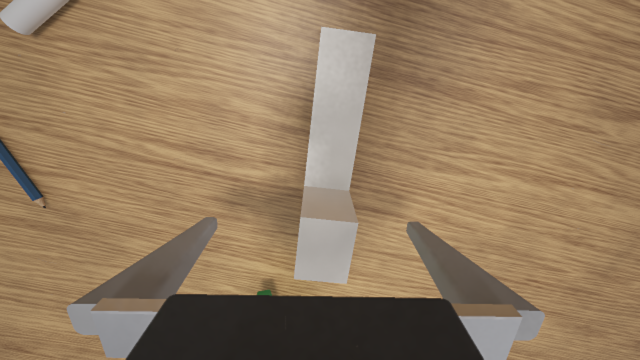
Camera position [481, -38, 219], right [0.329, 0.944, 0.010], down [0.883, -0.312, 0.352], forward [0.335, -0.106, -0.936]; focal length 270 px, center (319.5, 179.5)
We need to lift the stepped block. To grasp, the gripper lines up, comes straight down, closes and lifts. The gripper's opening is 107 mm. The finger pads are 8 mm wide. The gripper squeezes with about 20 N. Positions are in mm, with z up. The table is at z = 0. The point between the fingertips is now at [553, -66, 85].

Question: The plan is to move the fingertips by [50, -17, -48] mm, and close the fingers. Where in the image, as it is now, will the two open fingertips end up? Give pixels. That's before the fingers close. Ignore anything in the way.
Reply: [247, 250] and [380, 253]

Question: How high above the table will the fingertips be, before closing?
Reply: 37 mm

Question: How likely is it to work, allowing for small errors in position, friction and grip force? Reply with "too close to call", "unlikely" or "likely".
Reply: likely

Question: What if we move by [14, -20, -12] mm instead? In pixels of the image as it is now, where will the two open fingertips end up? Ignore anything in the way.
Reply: [204, 241] and [374, 245]
